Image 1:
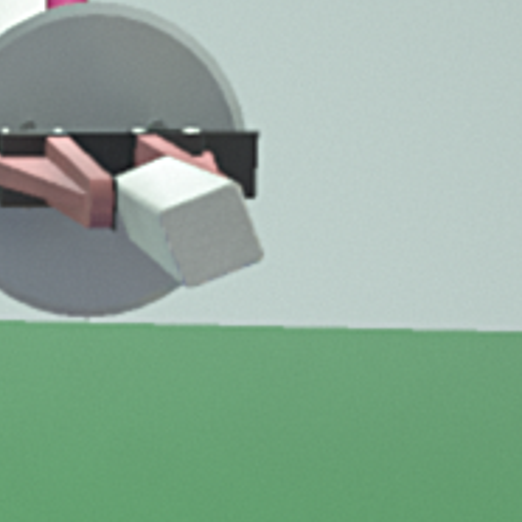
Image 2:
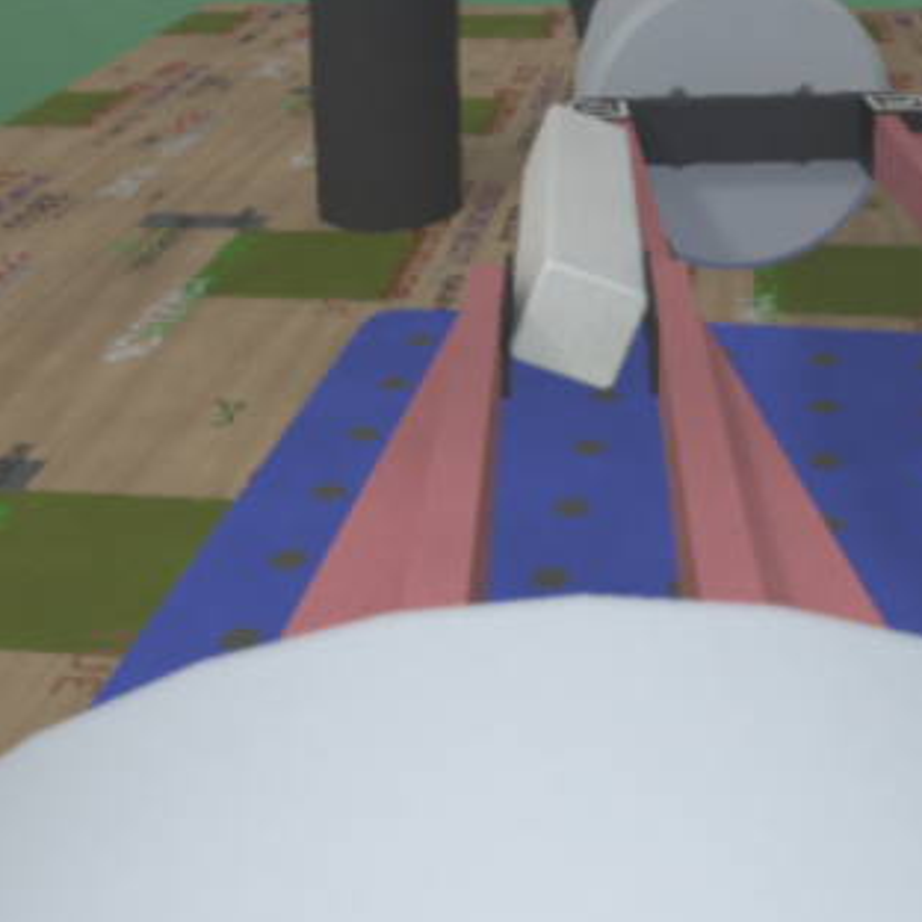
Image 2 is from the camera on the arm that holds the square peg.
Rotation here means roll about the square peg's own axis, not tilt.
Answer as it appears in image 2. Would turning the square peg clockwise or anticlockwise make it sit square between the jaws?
anticlockwise
